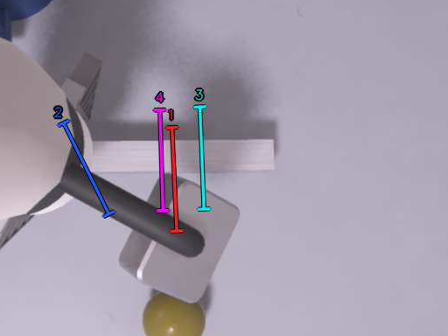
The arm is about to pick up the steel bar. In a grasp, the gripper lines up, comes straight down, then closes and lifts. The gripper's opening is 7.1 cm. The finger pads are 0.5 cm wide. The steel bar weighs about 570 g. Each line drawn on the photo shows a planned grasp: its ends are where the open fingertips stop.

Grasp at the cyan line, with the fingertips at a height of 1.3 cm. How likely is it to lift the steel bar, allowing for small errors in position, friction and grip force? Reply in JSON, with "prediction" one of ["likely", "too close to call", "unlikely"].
{"prediction": "likely"}
